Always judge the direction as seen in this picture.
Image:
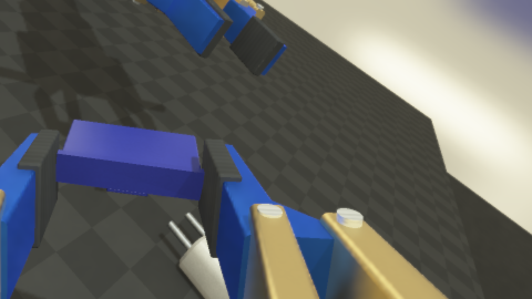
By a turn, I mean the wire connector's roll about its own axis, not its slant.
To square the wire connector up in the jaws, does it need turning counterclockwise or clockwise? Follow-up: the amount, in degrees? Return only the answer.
Counterclockwise, 4 degrees
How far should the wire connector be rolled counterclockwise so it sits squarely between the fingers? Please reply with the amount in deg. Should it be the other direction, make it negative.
4
